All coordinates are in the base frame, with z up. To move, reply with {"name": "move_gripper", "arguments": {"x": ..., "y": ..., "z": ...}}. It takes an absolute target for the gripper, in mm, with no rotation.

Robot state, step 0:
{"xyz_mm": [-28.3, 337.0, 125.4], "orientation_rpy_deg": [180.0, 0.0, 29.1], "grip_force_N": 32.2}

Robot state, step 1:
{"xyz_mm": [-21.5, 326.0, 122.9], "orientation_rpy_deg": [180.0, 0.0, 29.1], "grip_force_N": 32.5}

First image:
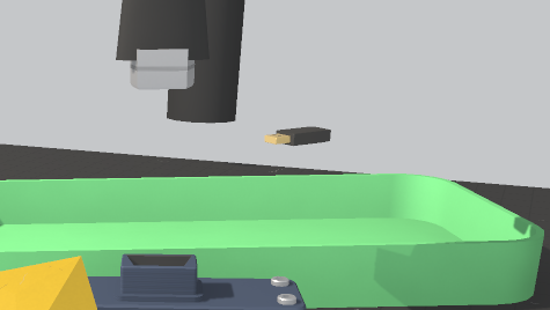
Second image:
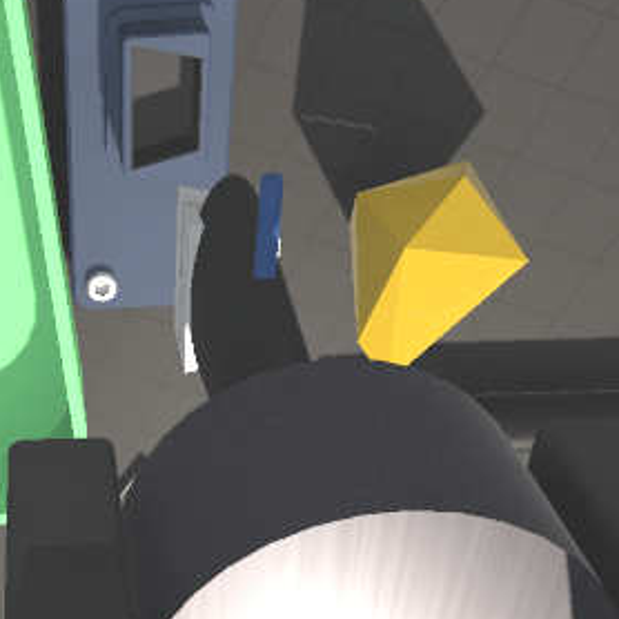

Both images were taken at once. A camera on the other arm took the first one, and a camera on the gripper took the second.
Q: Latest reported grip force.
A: 32.5 N
